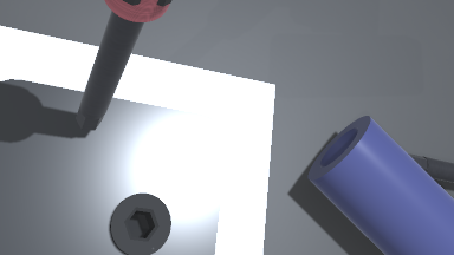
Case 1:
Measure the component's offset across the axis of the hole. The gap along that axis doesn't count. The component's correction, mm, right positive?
20.8 mm

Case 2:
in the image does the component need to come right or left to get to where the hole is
right

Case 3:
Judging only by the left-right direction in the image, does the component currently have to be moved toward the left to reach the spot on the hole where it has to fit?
No

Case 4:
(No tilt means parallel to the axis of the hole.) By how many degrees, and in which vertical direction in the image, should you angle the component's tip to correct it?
11° up

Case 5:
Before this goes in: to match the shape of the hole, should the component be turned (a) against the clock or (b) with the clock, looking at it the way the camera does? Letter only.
b

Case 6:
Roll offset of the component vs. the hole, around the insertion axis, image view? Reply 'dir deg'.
ccw 7

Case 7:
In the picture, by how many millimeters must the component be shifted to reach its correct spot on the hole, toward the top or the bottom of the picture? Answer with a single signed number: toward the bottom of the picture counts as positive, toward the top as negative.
+31.5 mm

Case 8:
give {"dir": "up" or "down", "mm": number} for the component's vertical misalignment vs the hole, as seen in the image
{"dir": "up", "mm": 31.5}

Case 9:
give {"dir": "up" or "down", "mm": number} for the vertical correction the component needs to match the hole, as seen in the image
{"dir": "down", "mm": 31.5}
